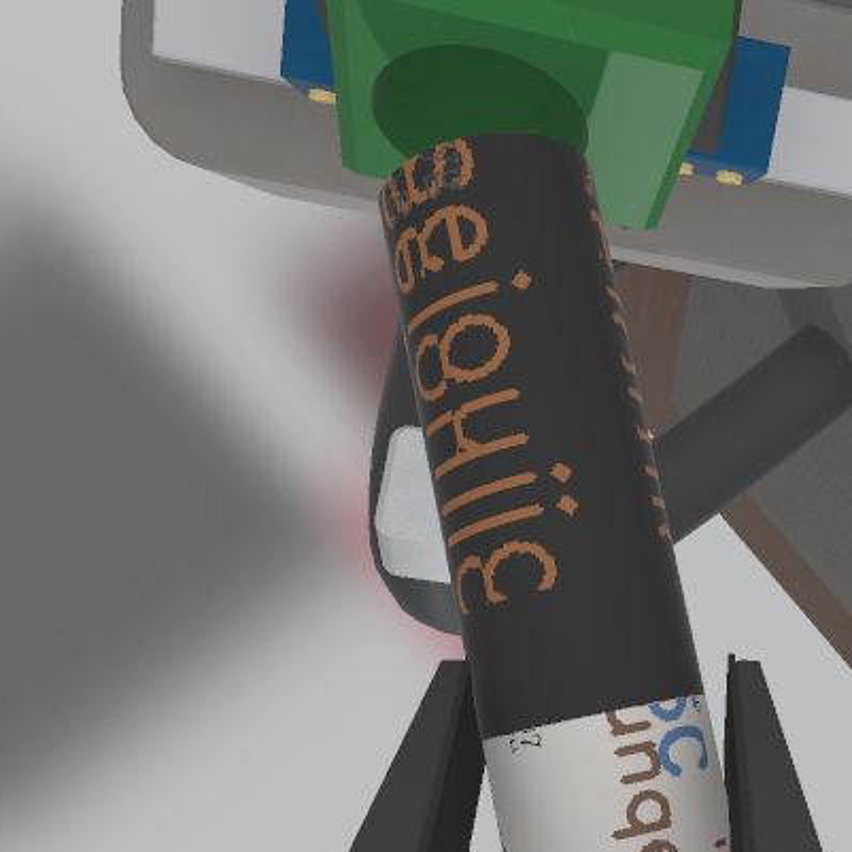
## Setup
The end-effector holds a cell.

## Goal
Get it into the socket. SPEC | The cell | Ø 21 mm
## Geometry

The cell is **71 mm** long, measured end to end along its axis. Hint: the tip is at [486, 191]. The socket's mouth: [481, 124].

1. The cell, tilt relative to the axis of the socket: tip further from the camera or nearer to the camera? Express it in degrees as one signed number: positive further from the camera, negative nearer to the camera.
-3

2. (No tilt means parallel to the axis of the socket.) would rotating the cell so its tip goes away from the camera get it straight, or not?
yes

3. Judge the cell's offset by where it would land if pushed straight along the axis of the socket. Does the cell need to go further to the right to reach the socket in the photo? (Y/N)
N

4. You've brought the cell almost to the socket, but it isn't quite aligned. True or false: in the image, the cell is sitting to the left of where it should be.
False

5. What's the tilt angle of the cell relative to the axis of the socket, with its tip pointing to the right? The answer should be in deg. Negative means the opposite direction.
-17

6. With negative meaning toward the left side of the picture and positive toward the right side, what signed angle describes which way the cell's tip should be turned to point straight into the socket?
+17°

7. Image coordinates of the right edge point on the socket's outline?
[587, 147]

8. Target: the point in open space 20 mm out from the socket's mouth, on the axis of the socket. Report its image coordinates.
[457, 308]

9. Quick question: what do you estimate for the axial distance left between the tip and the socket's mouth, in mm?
7.3

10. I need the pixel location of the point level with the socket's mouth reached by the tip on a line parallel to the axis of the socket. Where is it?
[495, 126]
